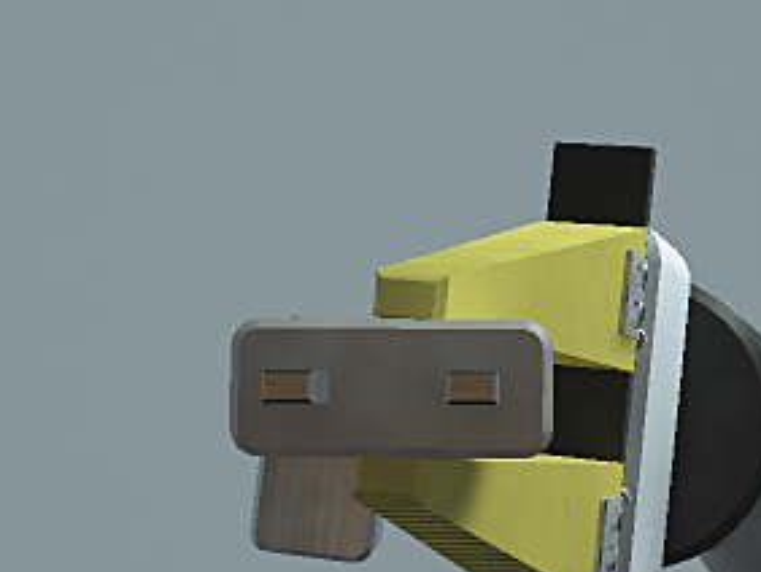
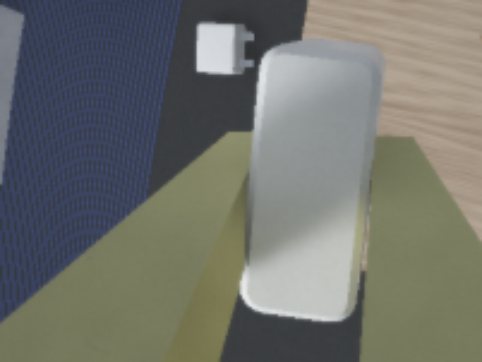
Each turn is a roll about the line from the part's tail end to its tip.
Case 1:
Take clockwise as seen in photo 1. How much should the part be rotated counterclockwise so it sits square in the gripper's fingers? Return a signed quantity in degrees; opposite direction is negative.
-6
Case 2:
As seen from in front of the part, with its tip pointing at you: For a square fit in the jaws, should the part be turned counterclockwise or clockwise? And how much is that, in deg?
Clockwise, 6 degrees
